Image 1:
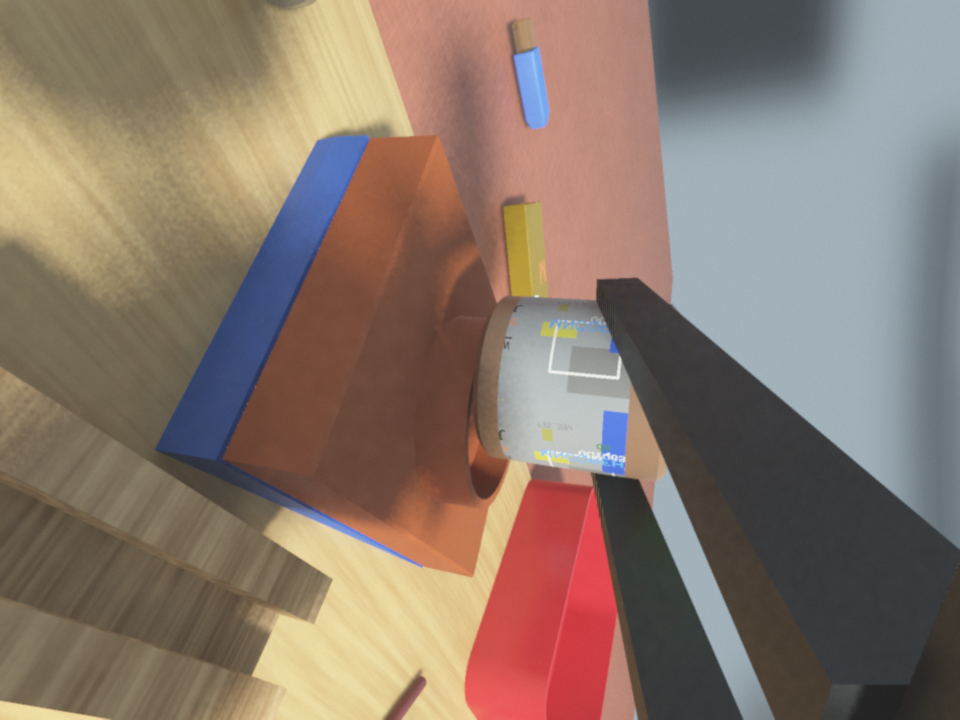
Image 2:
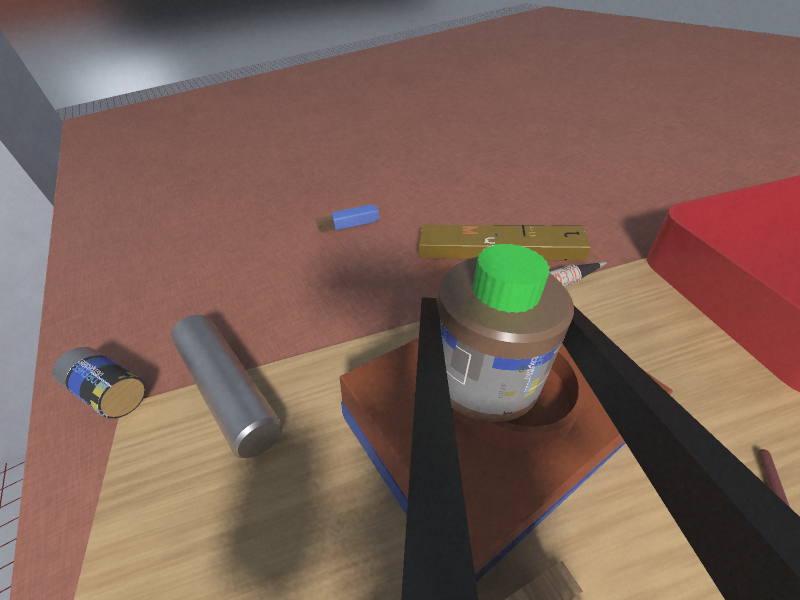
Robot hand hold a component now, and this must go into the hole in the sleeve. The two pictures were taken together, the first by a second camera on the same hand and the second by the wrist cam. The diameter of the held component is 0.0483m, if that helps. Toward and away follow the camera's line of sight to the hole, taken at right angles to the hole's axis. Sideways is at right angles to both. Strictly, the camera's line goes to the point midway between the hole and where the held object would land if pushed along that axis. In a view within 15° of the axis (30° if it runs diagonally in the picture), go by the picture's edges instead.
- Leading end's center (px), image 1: (497, 375)
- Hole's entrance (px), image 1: (497, 413)
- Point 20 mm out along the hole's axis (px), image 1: (558, 420)
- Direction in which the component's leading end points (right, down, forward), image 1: [-0.95, -0.09, 0.31]
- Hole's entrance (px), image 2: (516, 372)
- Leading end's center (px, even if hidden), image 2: (483, 376)
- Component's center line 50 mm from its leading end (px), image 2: (506, 289)
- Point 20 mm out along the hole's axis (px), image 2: (526, 342)
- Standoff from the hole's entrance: 0.002 m
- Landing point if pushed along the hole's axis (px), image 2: (482, 379)
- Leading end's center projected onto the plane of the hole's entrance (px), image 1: (491, 375)
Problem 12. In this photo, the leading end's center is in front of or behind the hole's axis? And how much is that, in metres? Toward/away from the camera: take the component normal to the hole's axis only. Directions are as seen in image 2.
In front, 0.010 m
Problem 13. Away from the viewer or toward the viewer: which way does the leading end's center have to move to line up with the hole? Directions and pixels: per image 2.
Away
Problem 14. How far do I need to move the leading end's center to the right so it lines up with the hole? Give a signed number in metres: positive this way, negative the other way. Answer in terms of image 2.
+0.013
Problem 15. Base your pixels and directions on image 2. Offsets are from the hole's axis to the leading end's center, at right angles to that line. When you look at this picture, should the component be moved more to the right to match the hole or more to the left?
right
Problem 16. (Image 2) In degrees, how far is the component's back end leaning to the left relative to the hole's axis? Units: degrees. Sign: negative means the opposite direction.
0
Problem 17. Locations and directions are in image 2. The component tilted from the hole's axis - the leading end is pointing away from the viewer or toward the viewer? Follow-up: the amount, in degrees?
0 degrees
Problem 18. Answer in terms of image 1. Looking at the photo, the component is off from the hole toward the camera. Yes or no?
Yes
